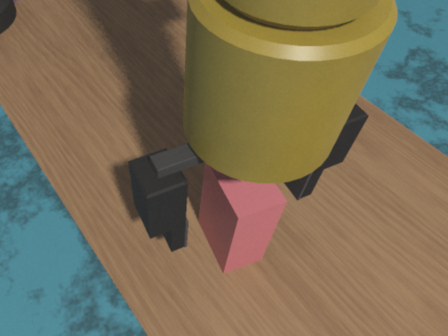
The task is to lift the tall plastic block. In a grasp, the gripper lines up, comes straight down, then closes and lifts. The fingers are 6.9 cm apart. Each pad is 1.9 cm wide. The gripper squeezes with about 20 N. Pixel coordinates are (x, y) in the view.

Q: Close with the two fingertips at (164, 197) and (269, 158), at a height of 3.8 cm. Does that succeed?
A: Yes.
